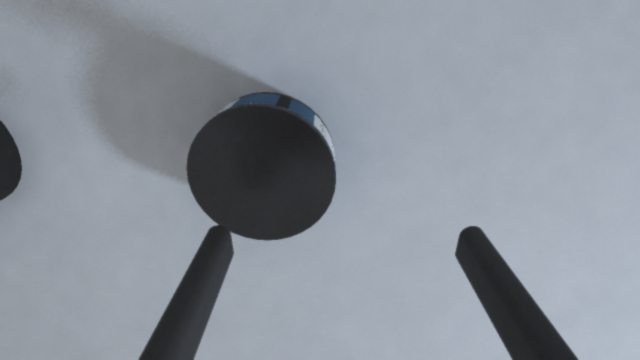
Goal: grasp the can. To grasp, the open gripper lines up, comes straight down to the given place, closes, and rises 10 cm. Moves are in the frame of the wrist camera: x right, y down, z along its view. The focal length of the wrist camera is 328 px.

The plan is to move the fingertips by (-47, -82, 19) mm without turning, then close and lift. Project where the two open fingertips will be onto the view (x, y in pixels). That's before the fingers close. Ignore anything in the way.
(156, 84) and (355, 84)

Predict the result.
A finger catches its edge, and pushes it aside.

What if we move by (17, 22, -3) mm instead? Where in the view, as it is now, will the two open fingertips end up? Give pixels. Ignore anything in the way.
(267, 289) and (494, 291)

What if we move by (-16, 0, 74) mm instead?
(237, 222) and (389, 222)

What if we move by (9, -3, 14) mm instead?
(257, 230) and (462, 231)

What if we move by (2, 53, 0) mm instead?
(236, 350) and (459, 352)
